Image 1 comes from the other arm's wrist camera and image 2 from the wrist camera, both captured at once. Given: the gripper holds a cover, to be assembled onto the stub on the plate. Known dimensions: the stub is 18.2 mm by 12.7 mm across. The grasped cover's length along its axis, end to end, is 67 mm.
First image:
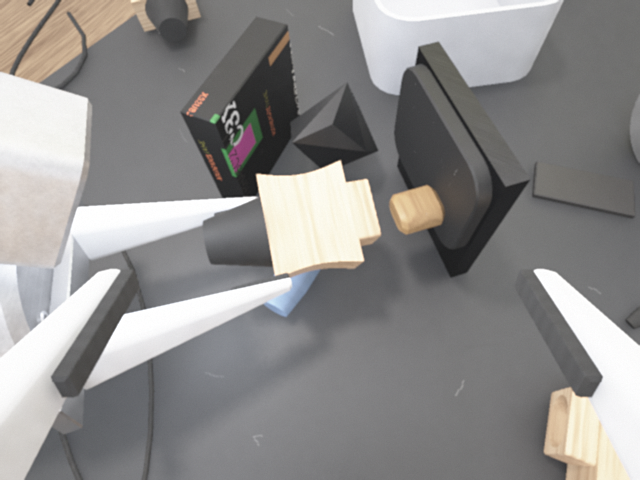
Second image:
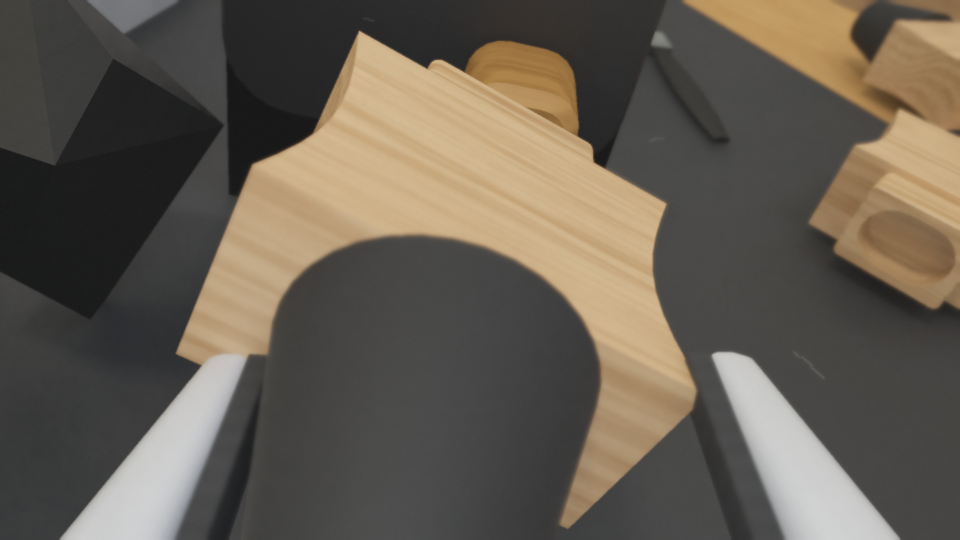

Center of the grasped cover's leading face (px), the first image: (369, 212)
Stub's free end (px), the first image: (395, 215)
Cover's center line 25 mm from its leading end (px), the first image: (311, 223)
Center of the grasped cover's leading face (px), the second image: (483, 158)
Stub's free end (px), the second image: (517, 132)
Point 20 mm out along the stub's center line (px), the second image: (513, 211)
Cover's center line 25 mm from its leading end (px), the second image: (460, 259)
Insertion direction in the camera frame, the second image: [0.06, -0.63, 0.77]
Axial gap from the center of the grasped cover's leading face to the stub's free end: 9.8 mm
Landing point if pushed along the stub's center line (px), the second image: (487, 123)
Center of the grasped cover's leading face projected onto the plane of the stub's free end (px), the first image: (391, 206)
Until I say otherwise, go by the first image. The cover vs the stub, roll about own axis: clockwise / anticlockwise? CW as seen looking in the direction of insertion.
Clockwise
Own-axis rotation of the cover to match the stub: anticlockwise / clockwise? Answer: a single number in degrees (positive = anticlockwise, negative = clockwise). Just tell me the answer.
+16.8
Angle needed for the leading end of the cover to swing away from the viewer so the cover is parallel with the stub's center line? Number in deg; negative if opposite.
-2.7
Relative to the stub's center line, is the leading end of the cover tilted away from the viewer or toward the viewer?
Away
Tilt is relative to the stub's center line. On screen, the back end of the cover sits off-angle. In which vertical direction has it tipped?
Up
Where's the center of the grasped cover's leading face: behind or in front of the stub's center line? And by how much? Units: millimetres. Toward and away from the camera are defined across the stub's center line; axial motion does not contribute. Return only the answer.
1.7 mm behind
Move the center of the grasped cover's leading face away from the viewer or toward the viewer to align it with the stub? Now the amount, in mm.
1.7 mm toward
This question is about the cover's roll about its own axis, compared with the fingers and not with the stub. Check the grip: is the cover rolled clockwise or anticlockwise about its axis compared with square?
Clockwise
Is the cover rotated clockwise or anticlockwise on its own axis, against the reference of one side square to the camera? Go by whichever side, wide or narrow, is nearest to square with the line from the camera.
Anticlockwise
